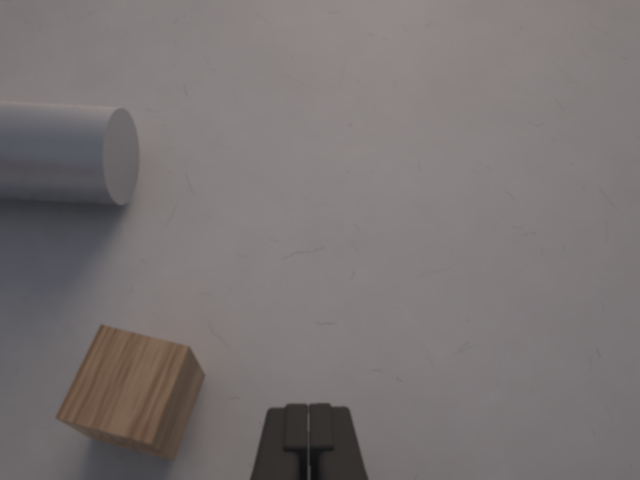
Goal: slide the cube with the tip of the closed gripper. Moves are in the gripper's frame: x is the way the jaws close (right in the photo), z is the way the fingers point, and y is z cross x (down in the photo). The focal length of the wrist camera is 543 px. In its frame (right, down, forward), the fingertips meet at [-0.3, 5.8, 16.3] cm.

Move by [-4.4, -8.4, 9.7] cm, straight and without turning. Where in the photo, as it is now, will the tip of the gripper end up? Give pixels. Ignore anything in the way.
[201, 117]

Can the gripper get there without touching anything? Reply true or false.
true
